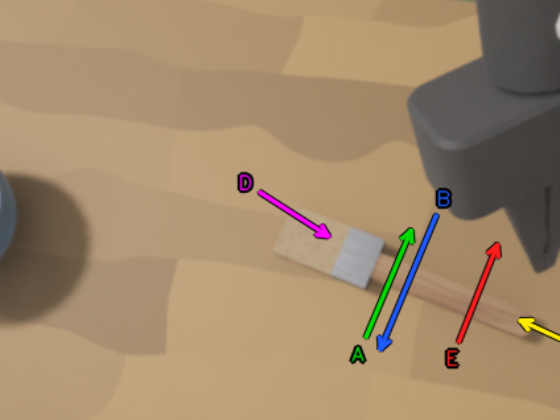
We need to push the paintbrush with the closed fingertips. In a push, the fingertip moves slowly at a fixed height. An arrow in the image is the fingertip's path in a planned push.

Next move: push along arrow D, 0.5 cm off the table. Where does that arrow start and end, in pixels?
From (260, 192) to (328, 236)

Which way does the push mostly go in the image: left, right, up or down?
right

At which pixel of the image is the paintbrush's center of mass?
(385, 270)

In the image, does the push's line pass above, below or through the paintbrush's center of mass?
Through it

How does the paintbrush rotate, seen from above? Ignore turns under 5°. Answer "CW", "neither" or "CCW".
neither
